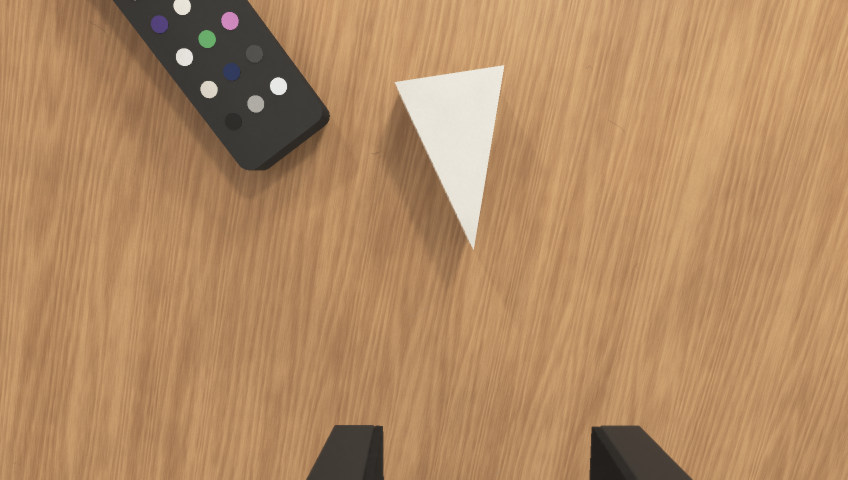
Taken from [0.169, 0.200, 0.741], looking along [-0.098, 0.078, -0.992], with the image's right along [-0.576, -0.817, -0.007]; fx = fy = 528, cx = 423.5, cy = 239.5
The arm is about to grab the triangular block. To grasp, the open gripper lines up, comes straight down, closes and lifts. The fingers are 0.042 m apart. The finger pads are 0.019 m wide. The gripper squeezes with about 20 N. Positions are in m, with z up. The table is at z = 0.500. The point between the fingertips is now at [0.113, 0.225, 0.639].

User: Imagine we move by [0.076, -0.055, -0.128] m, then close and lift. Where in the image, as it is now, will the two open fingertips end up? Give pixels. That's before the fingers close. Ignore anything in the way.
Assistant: [409, 93] and [509, 93]

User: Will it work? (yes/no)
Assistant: no
